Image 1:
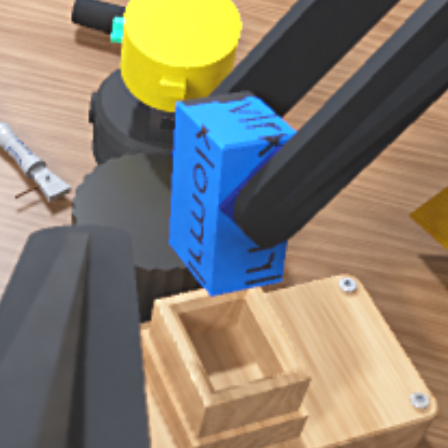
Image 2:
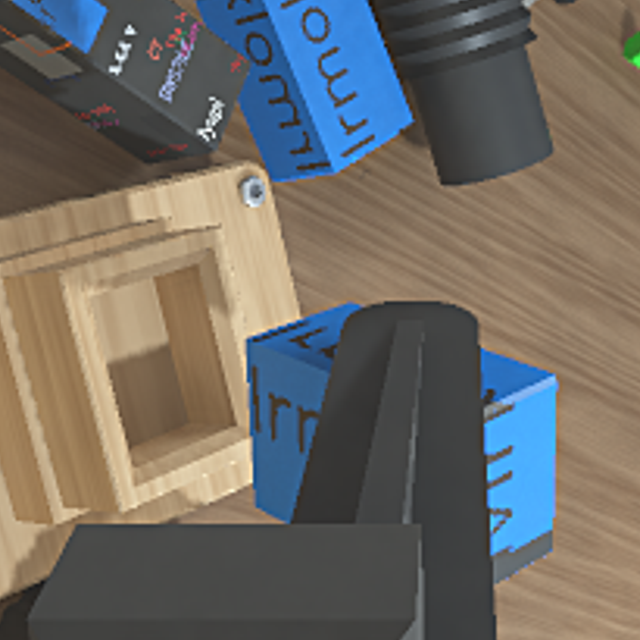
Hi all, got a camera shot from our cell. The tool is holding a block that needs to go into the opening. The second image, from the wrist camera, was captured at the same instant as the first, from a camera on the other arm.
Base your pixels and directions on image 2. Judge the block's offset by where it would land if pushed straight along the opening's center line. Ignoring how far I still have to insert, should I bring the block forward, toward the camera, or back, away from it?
I should bring it forward.

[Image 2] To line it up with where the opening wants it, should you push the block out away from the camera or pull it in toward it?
Pull in

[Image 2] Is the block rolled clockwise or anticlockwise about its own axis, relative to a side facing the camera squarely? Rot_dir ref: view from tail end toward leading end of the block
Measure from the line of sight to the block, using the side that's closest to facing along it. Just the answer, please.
anticlockwise

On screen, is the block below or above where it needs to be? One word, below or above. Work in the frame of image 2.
below

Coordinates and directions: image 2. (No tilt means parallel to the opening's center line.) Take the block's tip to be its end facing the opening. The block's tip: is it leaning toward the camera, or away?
toward

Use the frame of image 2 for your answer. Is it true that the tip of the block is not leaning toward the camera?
No

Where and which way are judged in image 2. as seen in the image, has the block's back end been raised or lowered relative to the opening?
it's been lowered.

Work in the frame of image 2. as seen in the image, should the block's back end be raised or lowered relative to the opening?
it should be raised.

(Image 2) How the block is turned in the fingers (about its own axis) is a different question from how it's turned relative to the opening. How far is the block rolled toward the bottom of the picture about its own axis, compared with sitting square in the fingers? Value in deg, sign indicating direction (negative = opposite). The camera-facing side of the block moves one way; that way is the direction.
0
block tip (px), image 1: [223, 264]
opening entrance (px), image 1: [231, 337]
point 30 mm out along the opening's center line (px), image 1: [253, 258]
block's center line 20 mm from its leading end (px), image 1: [230, 189]
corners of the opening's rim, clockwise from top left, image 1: [178, 309], [245, 292], [286, 367], [216, 386]
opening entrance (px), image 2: [174, 363]
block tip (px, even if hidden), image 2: [299, 401]
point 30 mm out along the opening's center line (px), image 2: [312, 360]
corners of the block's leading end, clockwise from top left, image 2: [245, 340], [342, 307], [347, 457], [255, 498]
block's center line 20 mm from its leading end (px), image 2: [404, 447]
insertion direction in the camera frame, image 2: [-0.73, 0.04, 0.68]
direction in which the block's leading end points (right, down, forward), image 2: [-0.73, -0.24, 0.64]
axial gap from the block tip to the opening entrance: 21.8 mm
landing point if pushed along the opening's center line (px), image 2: [201, 400]
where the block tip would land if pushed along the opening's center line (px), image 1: [210, 320]

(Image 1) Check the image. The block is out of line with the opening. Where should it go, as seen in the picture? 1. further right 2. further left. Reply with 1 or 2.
1

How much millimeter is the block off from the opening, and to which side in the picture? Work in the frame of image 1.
6.2 mm to the left

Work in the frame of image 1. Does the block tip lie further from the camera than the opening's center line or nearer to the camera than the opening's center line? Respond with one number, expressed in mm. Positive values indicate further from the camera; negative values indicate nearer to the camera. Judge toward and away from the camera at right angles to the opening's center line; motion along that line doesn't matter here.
3.6
